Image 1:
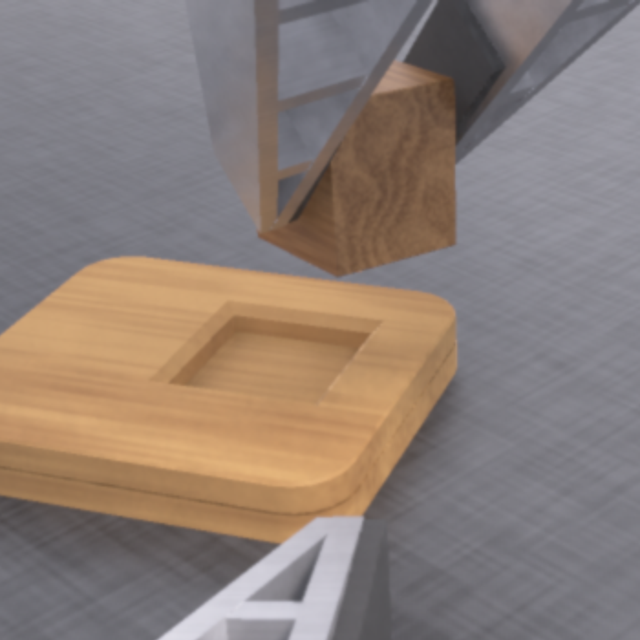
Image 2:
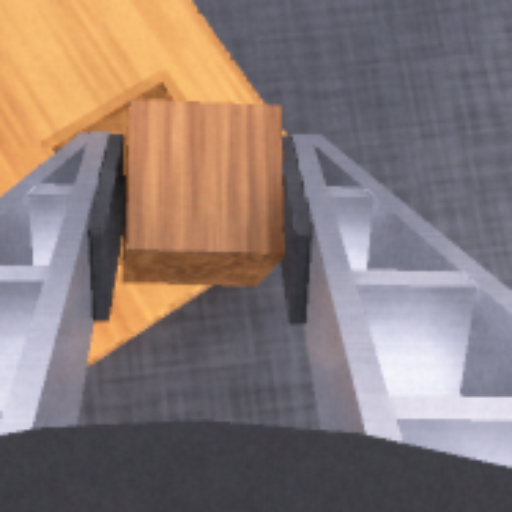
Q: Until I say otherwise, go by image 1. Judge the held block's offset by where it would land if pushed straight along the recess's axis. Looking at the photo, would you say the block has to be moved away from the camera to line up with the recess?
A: Yes

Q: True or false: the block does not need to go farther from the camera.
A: False

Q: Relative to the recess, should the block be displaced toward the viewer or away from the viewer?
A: Away from the viewer

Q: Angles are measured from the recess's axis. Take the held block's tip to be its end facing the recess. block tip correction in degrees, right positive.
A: 2

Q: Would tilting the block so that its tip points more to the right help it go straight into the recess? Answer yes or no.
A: yes

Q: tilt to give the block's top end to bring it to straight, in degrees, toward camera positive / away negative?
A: +4°

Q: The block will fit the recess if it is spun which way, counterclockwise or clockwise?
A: counterclockwise

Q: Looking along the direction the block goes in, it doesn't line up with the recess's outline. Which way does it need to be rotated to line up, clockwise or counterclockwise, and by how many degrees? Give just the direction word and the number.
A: counterclockwise 34

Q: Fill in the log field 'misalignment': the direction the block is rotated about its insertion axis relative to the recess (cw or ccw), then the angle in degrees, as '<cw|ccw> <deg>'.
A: cw 34

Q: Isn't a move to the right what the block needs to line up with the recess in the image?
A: No
